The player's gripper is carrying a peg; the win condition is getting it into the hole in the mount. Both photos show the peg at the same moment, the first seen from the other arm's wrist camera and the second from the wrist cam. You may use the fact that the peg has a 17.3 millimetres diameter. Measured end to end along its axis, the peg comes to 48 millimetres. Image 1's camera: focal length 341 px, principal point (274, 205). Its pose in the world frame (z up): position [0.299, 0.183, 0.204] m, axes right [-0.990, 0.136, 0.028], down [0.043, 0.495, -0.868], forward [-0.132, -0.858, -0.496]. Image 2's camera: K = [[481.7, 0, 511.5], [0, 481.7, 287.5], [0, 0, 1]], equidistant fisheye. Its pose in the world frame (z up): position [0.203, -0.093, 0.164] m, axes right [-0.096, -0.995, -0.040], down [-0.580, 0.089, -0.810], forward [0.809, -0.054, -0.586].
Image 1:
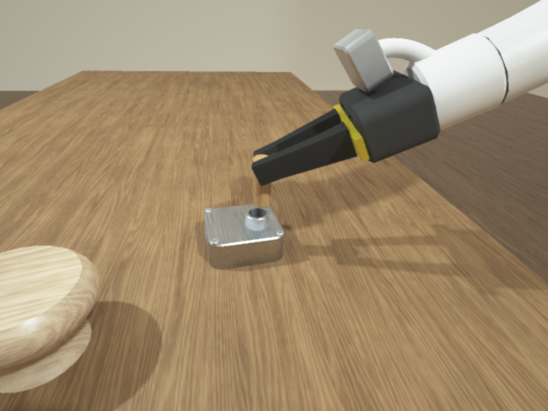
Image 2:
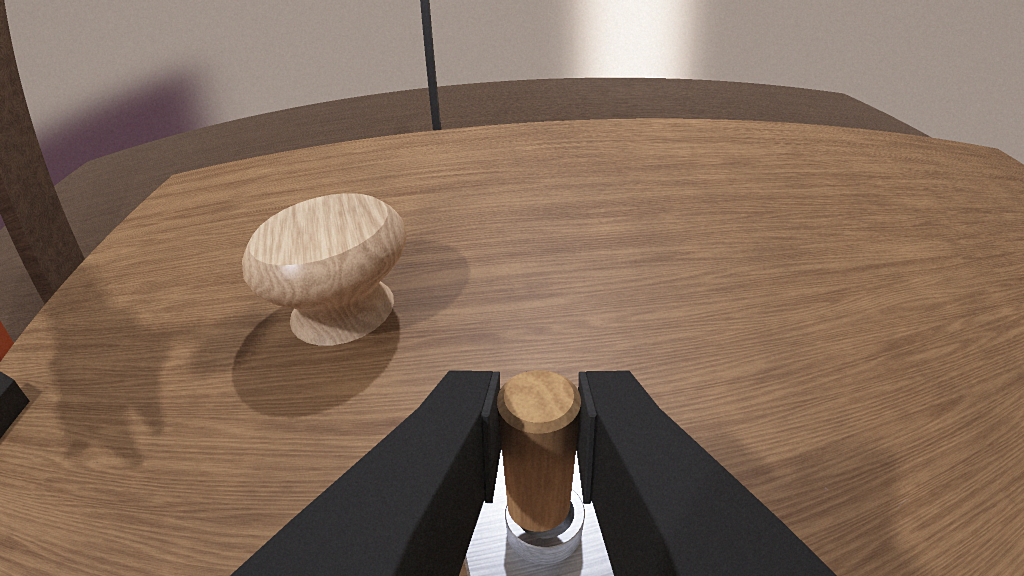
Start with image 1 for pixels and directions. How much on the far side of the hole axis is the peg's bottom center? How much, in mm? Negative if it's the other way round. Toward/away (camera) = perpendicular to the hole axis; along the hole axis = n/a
-2.0
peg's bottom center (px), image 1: (261, 204)
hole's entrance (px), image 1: (257, 212)
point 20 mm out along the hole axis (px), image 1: (257, 194)
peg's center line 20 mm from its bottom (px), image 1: (261, 185)
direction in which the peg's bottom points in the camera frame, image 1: [-0.03, 0.87, 0.50]
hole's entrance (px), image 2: (545, 512)
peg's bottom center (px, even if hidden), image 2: (538, 506)
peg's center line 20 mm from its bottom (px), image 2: (538, 469)
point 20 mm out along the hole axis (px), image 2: (546, 478)
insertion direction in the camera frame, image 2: [0.04, 0.81, 0.59]
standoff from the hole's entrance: 10.8 mm
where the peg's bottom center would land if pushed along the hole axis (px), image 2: (538, 523)
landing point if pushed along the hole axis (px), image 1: (261, 213)
